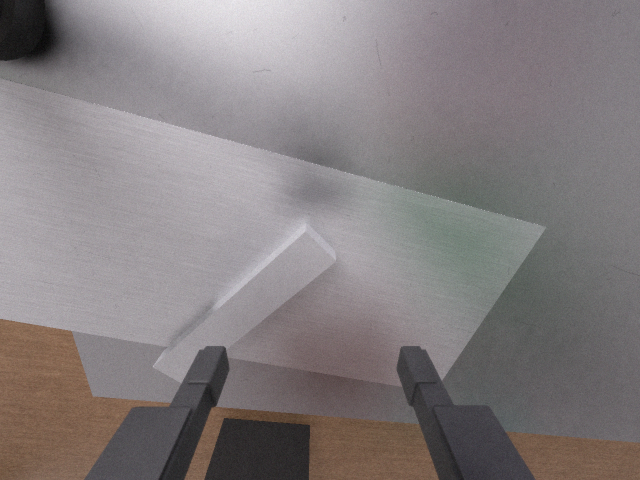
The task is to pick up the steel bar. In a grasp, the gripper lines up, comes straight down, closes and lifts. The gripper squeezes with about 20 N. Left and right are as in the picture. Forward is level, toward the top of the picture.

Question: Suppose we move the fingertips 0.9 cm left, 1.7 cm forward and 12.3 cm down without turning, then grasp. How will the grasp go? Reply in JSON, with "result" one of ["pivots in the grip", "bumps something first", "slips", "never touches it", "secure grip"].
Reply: {"result": "slips"}

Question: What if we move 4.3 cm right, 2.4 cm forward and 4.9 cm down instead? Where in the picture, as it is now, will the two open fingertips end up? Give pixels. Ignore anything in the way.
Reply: (319, 259) and (447, 260)

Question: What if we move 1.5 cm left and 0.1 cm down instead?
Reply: (196, 357) and (366, 357)

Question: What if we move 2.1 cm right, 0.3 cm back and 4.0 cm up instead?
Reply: (255, 471) and (500, 469)

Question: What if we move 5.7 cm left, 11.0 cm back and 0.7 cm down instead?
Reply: (170, 468) and (288, 467)
